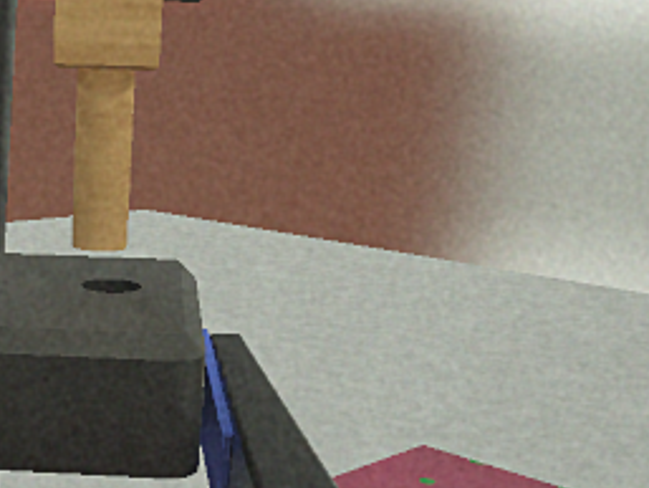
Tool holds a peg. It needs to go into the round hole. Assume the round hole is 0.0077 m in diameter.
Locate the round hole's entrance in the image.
[111, 285]
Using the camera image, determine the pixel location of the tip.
[99, 246]
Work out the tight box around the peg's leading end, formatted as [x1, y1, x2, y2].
[71, 240, 126, 251]
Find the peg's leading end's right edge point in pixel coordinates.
[126, 247]
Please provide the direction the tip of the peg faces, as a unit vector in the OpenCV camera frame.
[-0.03, 0.95, 0.30]
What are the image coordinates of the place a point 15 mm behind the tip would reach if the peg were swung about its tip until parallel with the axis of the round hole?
[102, 127]
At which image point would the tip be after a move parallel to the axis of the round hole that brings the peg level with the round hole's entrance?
[98, 278]
